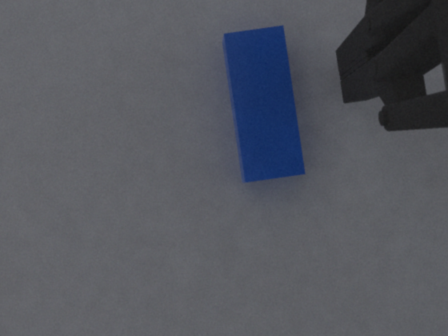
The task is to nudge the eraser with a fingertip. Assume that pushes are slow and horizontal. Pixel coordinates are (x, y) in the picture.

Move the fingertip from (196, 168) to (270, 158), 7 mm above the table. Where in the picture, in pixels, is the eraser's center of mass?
(262, 105)

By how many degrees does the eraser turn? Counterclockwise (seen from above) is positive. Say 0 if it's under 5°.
25
